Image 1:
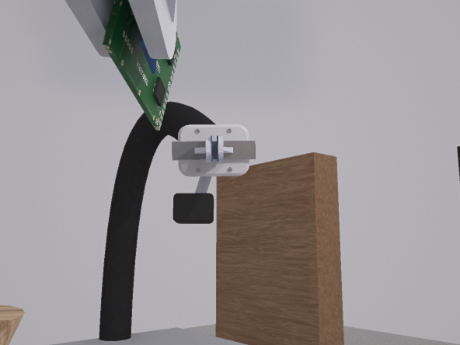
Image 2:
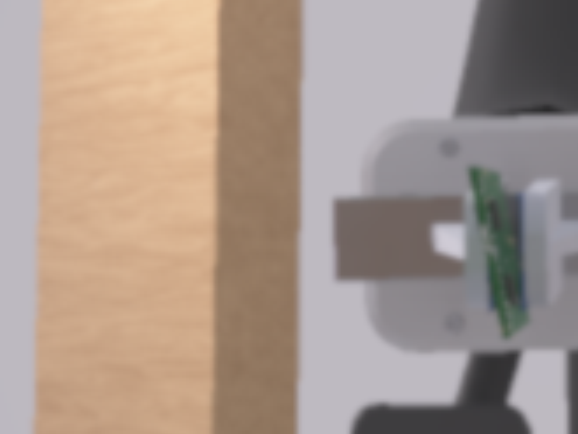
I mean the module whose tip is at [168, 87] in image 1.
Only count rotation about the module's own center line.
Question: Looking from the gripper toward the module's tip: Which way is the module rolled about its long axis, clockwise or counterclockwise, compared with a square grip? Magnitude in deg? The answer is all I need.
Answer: Clockwise, 10°
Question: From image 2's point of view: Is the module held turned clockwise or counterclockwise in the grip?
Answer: Counterclockwise
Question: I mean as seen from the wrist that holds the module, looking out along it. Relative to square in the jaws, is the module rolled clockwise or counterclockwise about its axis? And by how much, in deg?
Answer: Clockwise, 10°
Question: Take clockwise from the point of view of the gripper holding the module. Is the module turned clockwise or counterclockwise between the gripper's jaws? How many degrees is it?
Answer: Clockwise, 10°
